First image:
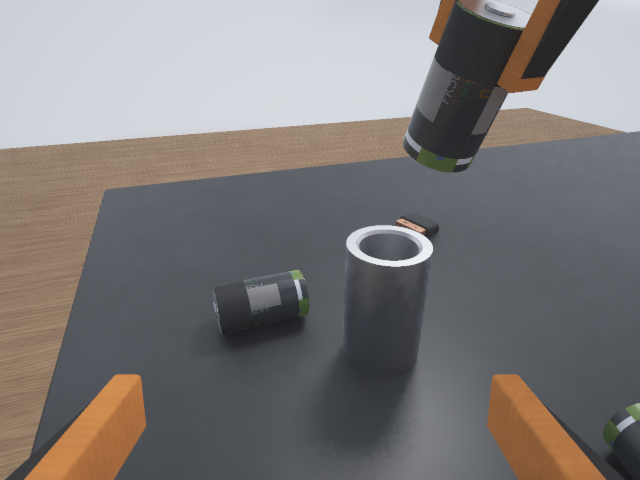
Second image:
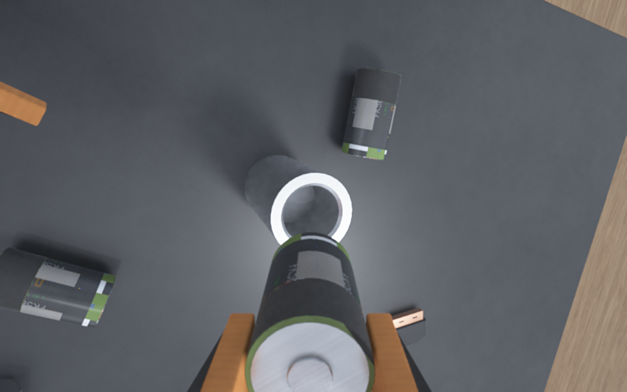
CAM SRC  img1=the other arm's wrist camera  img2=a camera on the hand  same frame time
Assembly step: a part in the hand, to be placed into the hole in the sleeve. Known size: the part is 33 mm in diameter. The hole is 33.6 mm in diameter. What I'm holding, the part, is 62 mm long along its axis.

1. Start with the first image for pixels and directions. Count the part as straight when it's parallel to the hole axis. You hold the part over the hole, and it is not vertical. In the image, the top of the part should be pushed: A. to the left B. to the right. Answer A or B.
A
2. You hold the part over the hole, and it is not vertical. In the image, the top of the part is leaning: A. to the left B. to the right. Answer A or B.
B
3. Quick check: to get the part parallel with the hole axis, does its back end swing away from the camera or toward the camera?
Away
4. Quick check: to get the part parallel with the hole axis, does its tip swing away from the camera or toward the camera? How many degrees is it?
Toward, 15 degrees
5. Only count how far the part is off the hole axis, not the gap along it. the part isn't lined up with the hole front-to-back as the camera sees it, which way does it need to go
back, away from the camera
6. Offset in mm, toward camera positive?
12.5 mm
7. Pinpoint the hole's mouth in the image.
(389, 244)
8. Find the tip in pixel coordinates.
(436, 151)
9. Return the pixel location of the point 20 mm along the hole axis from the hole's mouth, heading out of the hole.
(391, 211)
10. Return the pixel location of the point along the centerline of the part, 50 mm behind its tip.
(485, 42)
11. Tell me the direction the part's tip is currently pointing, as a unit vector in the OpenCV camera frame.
[-0.18, 0.69, 0.70]
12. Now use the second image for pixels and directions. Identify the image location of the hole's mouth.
(312, 215)
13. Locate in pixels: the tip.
(311, 270)
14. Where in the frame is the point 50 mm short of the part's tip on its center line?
(310, 347)
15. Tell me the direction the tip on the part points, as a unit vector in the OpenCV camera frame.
[0.00, -0.23, 0.97]
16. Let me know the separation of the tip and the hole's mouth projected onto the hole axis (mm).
57.9 mm
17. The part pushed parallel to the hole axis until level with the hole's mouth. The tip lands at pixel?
(275, 227)
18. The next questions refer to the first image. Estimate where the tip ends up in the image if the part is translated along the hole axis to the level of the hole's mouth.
(422, 258)
